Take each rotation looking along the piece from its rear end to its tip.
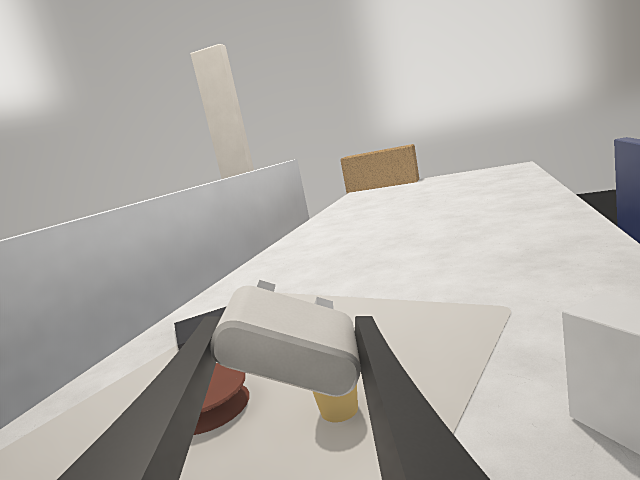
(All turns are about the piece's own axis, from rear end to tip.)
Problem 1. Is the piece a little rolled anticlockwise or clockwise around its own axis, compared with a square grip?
clockwise

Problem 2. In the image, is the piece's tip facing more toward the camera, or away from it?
away
